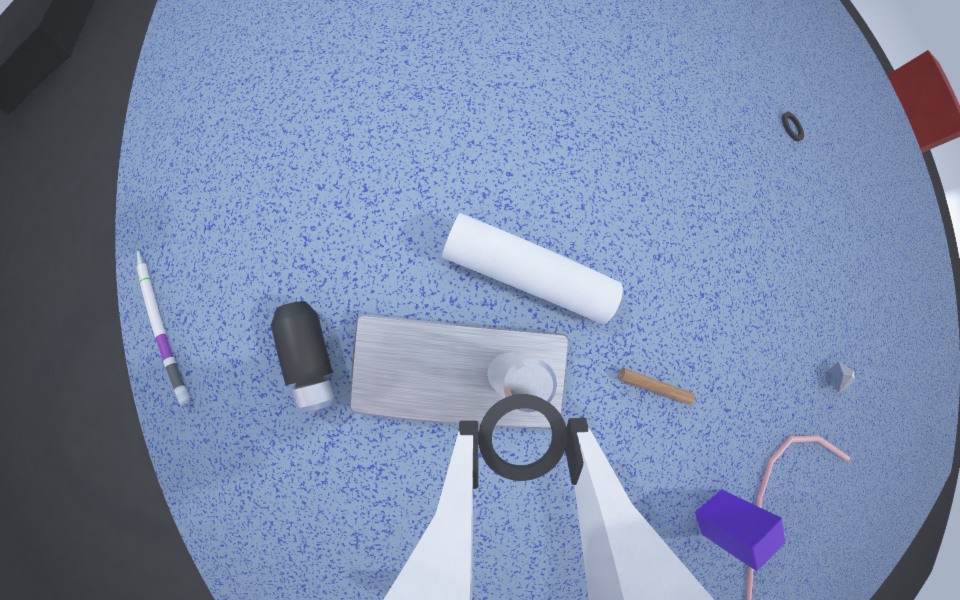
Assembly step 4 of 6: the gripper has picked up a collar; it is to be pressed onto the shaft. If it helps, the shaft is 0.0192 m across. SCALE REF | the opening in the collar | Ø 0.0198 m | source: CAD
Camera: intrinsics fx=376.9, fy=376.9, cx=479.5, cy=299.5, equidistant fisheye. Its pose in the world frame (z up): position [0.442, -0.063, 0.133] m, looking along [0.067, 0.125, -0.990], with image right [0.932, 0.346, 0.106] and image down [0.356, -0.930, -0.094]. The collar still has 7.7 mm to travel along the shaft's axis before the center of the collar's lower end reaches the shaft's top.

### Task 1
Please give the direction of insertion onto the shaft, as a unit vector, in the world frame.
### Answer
[0.00, 0.00, -1.00]
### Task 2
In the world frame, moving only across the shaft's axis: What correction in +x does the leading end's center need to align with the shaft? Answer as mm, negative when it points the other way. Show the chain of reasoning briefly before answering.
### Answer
Move right ≈ 5.1 mm, along [0.94, 0.35, 0.00]
Move down in the image ≈ -15.5 mm, along [0.35, -0.94, 0.00]
x: 5.1 × 0.94 + -15.5 × 0.35 = -0.6 mm
=> -0.6
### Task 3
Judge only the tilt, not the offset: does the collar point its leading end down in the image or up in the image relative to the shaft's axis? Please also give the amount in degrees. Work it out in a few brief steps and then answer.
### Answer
Leading end at [521, 436]
10 mm back along its center line: [525, 442]
If it were straight, that would be at [528, 444]
The difference has a component of 2.1 px up in the image
At about 3.14 px/mm, that's 2.1 / 3.14 = 0.7 mm
Its tail end leans asin(0.7 / 10) = 4° that way, so its leading end points down in the image
=> Down, 4°
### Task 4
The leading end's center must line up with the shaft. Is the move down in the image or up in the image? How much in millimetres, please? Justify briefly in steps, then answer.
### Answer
Leading end at [521, 436], shaft at [532, 386]
Gap along the axis ≈ 7.7 mm
Pushed straight on, it lands at [517, 430]
Its miss has a component of 43.8 px down in the image
Scale that way ≈ 2.83 px/mm
Offset = 43.8 / 2.83 = 15.5 mm
=> Up, 15.5 mm
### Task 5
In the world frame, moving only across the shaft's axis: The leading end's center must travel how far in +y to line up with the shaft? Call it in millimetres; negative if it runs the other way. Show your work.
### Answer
Move right ≈ 5.1 mm, along [0.94, 0.35, 0.00]
Move down in the image ≈ -15.5 mm, along [0.35, -0.94, 0.00]
y: 5.1 × 0.35 + -15.5 × -0.94 = 16.4 mm
=> 16.4
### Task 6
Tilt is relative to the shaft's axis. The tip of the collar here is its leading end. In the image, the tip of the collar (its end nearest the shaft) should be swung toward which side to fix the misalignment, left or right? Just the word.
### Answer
left
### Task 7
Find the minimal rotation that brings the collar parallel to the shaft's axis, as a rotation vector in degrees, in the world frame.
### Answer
[1, 7, 0]
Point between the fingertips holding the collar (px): [522, 431]
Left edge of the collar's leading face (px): [478, 437]
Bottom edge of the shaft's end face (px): [531, 407]
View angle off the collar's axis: 13°
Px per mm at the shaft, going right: 2.8
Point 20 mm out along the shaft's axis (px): [548, 395]
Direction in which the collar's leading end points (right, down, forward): [0.00, 0.16, 0.99]
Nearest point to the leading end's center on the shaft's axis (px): [537, 389]
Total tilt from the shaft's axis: 7°
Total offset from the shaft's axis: 16.3 mm
